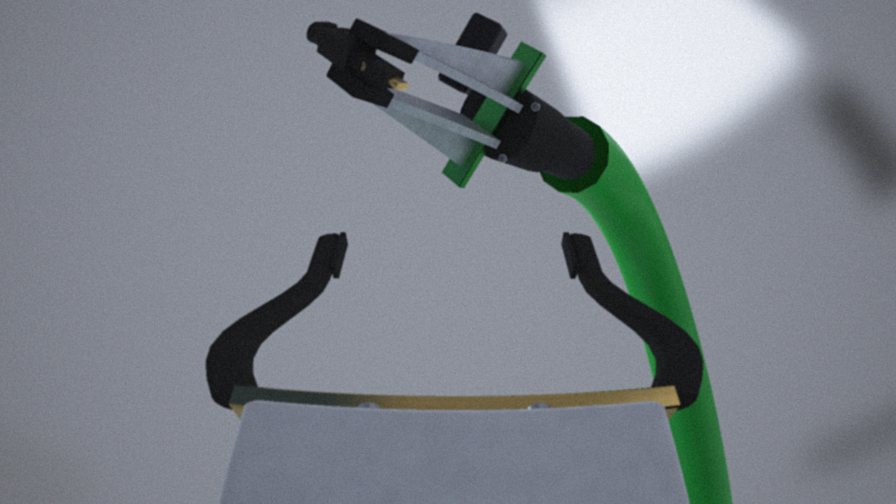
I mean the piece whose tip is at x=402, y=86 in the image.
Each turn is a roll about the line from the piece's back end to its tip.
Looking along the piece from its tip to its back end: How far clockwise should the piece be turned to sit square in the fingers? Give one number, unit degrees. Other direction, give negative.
18

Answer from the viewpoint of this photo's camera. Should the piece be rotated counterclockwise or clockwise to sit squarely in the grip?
Clockwise

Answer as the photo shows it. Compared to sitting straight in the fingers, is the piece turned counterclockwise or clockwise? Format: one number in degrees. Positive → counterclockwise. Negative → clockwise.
18

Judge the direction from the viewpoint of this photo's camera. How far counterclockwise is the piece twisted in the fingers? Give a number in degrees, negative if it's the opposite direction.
18
